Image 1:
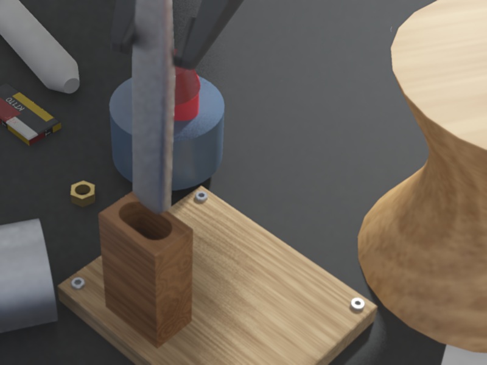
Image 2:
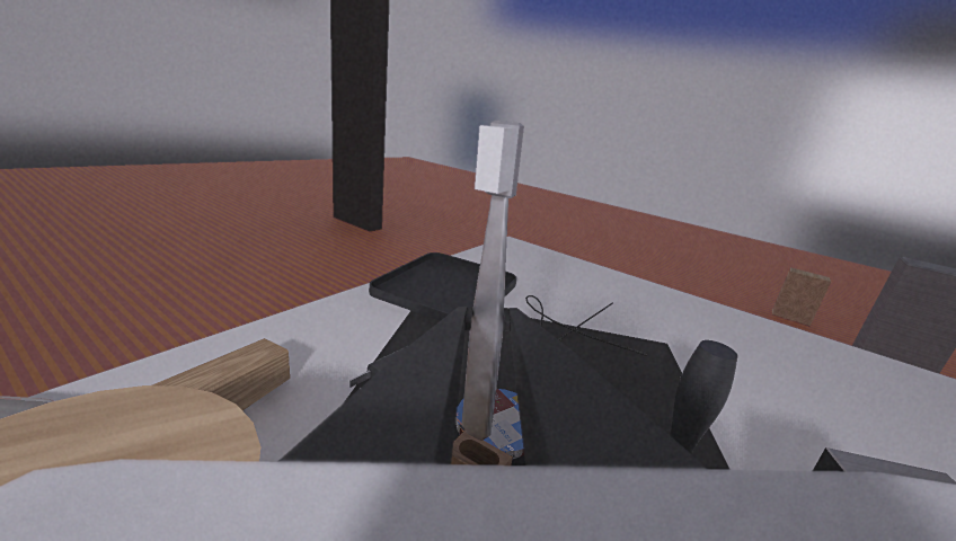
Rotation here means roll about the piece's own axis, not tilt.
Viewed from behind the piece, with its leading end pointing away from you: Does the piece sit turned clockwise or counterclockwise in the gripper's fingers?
Clockwise

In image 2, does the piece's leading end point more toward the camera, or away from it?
Away
